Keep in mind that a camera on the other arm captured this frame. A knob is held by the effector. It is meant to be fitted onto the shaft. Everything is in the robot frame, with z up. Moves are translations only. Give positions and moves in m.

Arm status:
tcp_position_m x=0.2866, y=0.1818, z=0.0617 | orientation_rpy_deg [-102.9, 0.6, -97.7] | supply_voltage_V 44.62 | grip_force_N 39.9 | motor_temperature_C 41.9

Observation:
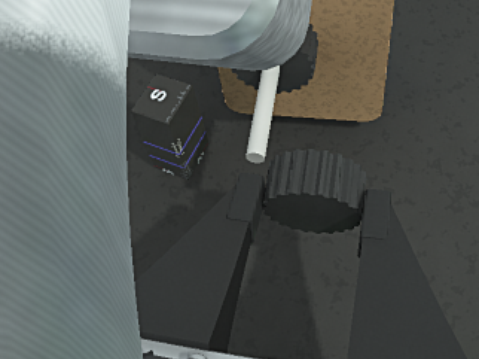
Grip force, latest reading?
39.9 N
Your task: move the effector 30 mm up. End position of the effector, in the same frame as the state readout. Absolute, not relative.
x=0.2866, y=0.1818, z=0.0917
